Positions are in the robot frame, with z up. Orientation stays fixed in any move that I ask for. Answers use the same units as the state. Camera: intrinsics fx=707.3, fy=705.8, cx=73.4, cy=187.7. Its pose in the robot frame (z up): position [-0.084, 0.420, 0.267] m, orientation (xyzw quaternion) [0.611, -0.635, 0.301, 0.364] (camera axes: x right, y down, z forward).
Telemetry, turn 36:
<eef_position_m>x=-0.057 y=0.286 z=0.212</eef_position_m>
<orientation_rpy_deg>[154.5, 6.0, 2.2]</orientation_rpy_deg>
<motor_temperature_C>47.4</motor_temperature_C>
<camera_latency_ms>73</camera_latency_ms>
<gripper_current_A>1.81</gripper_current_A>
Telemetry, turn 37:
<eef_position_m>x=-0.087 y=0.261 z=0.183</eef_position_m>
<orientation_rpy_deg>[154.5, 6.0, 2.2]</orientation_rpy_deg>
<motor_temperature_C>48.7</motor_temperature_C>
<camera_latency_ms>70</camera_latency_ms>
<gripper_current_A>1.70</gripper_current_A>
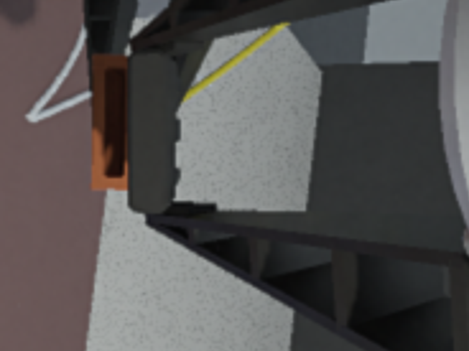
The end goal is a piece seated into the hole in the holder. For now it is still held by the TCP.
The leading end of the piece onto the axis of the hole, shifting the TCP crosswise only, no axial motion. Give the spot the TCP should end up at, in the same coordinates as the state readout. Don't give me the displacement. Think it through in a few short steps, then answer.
Now at x=-0.087 y=0.261 z=0.183
Move by x=0.002 y=0.006 z=-0.016
x: -0.087 + 0.002 = -0.085
y: 0.261 + 0.006 = 0.267
z: 0.183 - 0.016 = 0.167
Answer: x=-0.085 y=0.267 z=0.167
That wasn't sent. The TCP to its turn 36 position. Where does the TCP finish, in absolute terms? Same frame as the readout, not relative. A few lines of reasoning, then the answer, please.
Now at x=-0.087 y=0.261 z=0.183
Move by x=0.030 y=0.025 z=0.029
x: -0.087 + 0.030 = -0.057
y: 0.261 + 0.025 = 0.286
z: 0.183 + 0.029 = 0.212
Answer: x=-0.057 y=0.286 z=0.212
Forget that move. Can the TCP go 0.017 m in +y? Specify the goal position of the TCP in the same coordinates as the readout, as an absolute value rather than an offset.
x=-0.087 y=0.278 z=0.183
